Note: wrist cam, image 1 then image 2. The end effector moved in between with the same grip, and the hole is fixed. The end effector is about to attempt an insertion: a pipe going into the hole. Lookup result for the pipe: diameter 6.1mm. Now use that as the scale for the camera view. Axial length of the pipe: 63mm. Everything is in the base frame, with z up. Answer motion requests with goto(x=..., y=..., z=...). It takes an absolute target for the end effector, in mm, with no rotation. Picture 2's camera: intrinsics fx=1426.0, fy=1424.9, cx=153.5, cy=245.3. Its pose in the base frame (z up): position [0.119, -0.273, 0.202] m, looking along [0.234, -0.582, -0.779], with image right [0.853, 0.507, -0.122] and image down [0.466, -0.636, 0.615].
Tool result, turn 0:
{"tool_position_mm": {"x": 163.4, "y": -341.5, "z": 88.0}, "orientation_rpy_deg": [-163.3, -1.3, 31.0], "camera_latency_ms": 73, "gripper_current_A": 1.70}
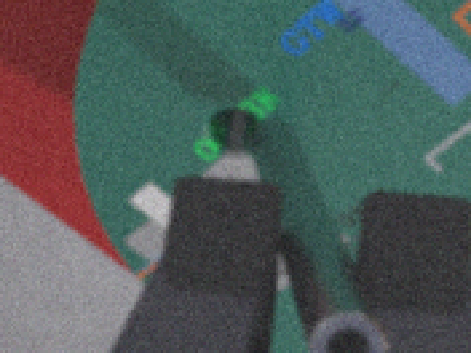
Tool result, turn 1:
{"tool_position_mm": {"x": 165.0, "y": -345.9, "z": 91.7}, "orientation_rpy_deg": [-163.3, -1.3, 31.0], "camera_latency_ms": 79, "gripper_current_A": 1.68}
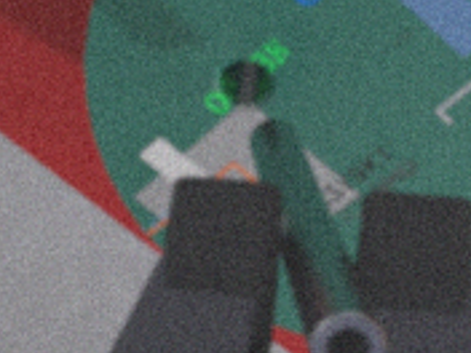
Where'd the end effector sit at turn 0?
{"x": 163.4, "y": -341.5, "z": 88.0}
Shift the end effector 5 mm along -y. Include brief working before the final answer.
Now at {"x": 165.0, "y": -345.9, "z": 91.7}
Move by {"x": 0.0, "y": -5.0, "z": 0.0}
x: 165.0 + 0.0 = 165.0
y: -345.9 - 5.0 = -350.9
z: 91.7 + 0.0 = 91.7
Final answer: goto(x=165.0, y=-350.9, z=91.7)
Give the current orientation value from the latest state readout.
[-163.3, -1.3, 31.0]
